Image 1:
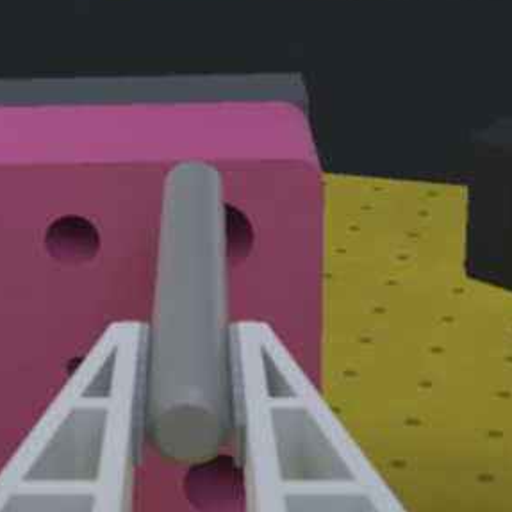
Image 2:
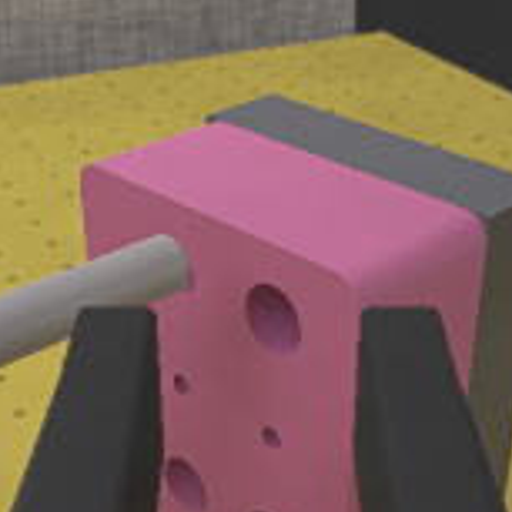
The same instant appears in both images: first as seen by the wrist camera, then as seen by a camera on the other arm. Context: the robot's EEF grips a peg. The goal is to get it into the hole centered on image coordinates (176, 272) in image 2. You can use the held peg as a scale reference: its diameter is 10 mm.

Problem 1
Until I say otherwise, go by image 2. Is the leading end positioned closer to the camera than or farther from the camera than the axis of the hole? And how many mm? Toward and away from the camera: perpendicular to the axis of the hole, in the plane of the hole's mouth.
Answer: closer, 28.8 mm
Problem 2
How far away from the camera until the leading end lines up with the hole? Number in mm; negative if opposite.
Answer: 28.8
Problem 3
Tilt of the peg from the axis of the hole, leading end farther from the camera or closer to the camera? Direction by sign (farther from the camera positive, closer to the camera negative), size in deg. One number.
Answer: 0
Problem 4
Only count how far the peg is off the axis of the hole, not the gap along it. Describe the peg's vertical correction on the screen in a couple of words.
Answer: Move it down
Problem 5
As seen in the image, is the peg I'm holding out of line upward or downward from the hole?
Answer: upward
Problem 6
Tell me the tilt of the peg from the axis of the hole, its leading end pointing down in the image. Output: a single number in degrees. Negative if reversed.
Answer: 1
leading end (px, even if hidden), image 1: (193, 186)
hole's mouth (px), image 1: (72, 240)
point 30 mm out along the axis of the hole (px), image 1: (57, 310)
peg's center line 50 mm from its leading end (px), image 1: (190, 313)
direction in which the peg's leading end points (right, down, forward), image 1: [0.01, -0.33, 0.94]
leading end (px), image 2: (175, 261)
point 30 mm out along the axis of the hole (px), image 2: (51, 325)
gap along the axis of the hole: 19.2 mm
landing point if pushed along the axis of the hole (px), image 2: (258, 226)
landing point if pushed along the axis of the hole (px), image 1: (193, 149)
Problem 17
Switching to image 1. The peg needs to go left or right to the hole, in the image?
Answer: Left
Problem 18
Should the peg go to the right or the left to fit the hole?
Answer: It should go to the left.
